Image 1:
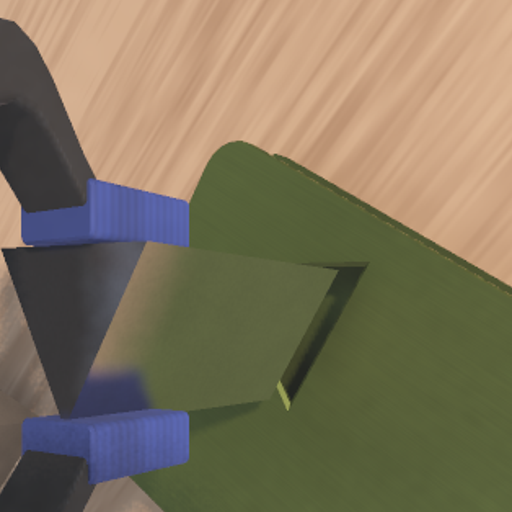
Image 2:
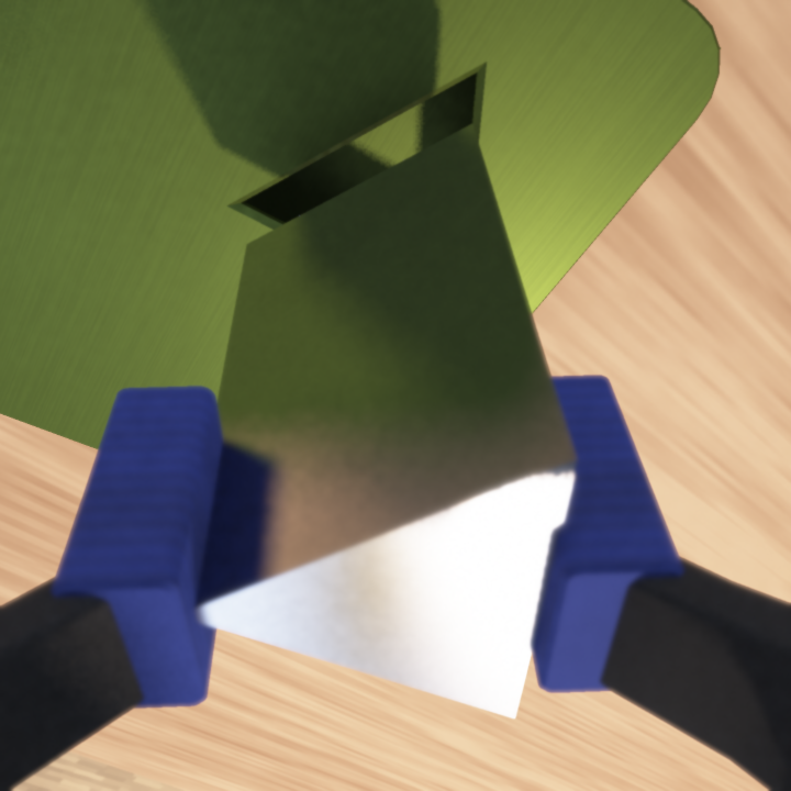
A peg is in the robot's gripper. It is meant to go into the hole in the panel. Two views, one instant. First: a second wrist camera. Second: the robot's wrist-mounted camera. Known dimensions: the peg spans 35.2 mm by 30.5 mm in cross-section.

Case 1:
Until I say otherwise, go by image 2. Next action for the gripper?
It's lined up and straight, so slide it straight in.
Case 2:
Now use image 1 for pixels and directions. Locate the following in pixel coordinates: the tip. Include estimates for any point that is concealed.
(271, 314)
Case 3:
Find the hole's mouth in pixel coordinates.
(290, 312)
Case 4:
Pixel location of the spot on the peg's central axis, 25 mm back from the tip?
(206, 311)
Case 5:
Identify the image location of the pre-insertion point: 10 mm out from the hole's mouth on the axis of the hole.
(268, 312)
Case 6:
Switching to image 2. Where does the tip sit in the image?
(390, 244)
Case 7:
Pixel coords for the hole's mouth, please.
(391, 206)
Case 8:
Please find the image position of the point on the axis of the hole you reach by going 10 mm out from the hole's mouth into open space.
(394, 239)
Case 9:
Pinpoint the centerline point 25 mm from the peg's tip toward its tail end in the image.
(399, 348)
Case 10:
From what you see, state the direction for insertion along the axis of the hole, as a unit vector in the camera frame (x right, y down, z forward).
[-0.04, -0.64, 0.77]
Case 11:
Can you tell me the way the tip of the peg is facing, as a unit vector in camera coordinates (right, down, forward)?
[-0.04, -0.64, 0.77]
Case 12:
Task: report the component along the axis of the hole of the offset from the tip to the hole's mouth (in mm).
10.0
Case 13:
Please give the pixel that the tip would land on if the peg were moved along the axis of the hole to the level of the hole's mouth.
(387, 212)
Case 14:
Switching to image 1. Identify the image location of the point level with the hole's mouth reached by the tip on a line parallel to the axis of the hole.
(293, 315)
